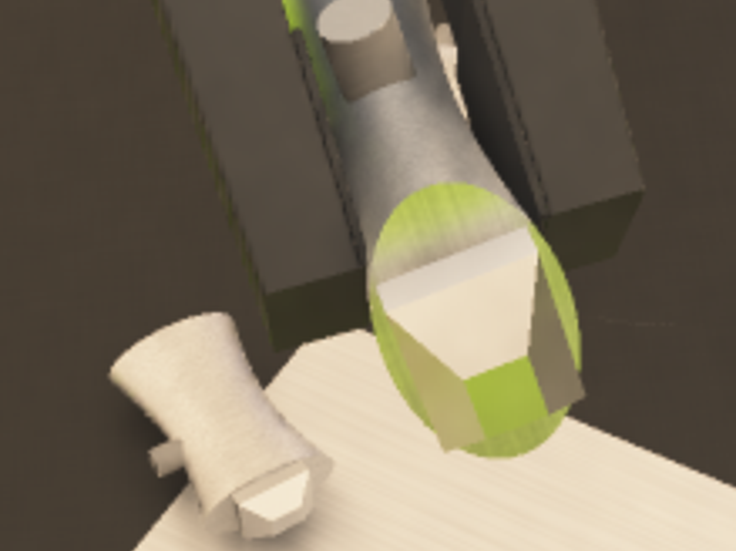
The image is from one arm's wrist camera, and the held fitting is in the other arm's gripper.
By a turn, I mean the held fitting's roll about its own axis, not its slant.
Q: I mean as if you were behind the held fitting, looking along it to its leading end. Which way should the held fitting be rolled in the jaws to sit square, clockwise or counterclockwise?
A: Counterclockwise
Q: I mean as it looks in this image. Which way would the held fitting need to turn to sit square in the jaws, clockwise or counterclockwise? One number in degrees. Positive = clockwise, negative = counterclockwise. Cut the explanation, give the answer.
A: 8
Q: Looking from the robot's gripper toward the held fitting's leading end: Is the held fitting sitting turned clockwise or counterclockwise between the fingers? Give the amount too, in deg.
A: Clockwise, 8°
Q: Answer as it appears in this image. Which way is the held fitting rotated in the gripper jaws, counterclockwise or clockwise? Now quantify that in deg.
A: Counterclockwise, 8°
